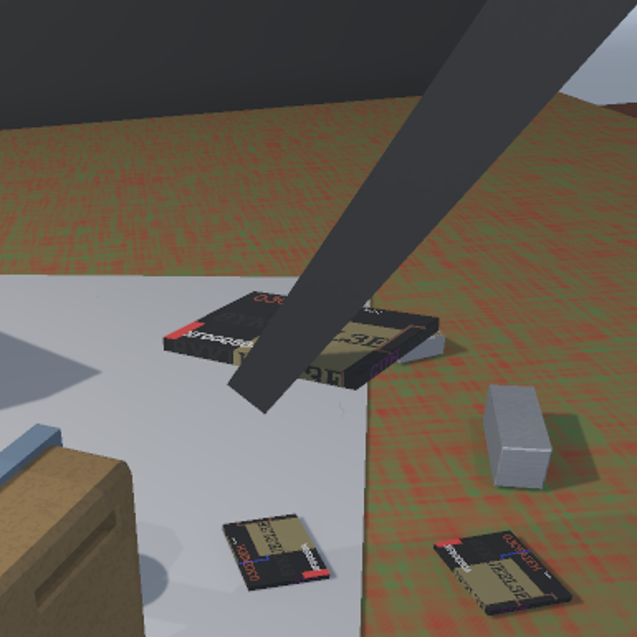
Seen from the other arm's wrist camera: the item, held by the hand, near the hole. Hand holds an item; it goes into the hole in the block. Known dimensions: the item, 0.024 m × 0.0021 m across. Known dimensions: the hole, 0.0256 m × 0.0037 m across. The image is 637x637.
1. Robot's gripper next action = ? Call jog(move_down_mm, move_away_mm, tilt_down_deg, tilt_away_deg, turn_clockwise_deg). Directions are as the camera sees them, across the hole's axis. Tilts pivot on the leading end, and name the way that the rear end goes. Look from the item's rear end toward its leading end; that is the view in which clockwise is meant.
jog(42.1, -0.8, -4, 11, -2)
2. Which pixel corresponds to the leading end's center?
[210, 319]
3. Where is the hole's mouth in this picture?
[81, 556]
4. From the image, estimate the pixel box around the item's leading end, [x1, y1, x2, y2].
[161, 291, 253, 350]
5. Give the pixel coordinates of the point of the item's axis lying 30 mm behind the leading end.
[387, 349]
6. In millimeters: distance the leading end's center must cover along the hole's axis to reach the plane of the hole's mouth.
14 mm
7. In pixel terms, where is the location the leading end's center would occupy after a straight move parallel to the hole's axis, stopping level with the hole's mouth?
[134, 309]
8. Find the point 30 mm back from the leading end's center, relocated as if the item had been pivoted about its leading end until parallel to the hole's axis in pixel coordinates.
[402, 344]
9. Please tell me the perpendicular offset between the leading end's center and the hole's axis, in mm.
42 mm
